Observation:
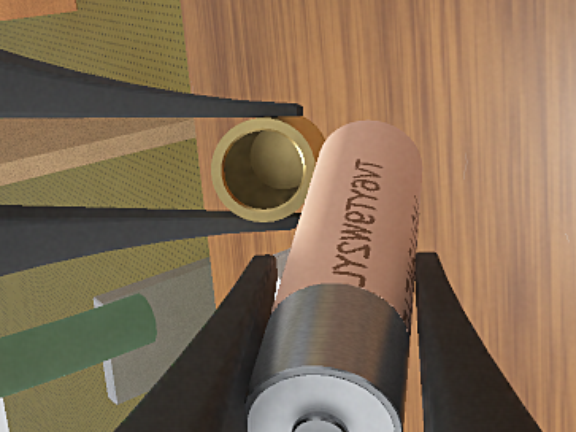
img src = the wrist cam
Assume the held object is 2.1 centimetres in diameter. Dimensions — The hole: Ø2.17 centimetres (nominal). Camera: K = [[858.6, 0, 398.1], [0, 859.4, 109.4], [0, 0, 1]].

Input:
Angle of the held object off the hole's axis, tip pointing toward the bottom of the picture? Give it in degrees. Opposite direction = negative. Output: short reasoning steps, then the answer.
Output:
Tip at (370, 166)
50 mm back along its center line: (340, 329)
If it were straight, that would be at (365, 199)
The difference has a component of 136.4 px toward the bottom of the picture
At about 6.85 px/mm, that's 136.4 / 6.85 = 19.9 mm
Its tail end leans asin(19.9 / 50) = 23° that way, so its tip points toward the top of the picture
Answer: -23
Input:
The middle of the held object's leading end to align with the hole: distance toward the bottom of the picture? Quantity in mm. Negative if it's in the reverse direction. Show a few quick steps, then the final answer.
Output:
Tip at (370, 166), hole at (263, 170)
Gap along the axis ≈ 62.2 mm
Pushed straight in, it lands at (373, 145)
Its miss has a component of 24.8 px toward the top of the picture
Scale that way ≈ 3.66 px/mm
Offset = 24.8 / 3.66 = 6.8 mm
Answer: 6.8
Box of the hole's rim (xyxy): [223, 130, 302, 209]
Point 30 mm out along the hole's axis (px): (245, 182)
